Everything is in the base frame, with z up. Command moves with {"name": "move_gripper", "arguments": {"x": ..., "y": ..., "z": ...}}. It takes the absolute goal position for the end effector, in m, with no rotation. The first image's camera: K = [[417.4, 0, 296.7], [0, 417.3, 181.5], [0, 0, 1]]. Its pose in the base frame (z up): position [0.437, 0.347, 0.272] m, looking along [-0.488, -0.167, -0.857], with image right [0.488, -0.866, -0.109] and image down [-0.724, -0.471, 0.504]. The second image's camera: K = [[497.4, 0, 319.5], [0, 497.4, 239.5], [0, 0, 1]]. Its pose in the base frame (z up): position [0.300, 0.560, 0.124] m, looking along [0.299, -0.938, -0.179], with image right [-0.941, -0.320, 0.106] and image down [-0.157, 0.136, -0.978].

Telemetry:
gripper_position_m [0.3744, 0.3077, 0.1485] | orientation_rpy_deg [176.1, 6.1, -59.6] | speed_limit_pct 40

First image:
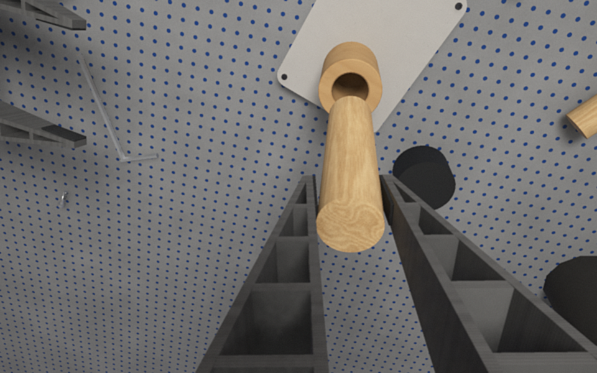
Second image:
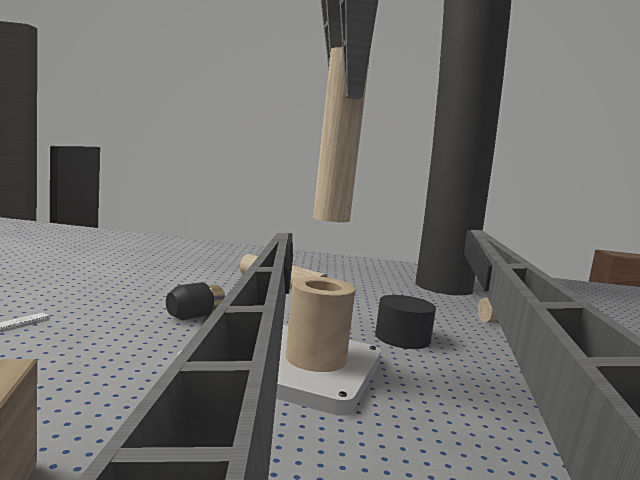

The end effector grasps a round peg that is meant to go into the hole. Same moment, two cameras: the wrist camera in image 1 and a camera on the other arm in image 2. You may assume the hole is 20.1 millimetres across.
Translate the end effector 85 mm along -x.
{"name": "move_gripper", "arguments": {"x": 0.2894, "y": 0.3077, "z": 0.1485}}
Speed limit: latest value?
40%
